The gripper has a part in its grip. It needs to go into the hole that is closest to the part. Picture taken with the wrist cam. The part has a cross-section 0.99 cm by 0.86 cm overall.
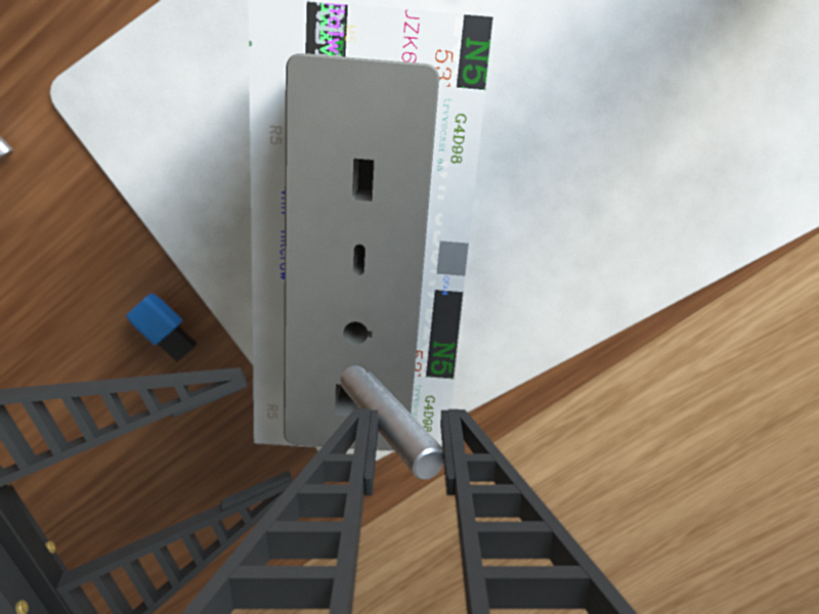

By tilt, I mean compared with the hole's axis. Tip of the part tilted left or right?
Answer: Left
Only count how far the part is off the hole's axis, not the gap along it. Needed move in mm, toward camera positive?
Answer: 2.8 mm
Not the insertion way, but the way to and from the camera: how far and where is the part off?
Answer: 2.8 mm too far from the camera
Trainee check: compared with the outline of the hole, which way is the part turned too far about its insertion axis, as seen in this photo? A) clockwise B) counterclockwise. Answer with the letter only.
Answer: B
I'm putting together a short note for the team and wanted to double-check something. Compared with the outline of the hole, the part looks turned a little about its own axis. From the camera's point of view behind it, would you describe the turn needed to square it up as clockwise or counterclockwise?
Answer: Clockwise
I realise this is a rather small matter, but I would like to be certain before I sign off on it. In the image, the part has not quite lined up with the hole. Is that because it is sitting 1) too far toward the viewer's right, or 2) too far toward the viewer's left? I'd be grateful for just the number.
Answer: 1
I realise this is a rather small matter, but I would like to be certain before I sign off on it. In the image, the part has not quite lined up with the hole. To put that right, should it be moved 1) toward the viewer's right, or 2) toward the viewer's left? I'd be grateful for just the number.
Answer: 2
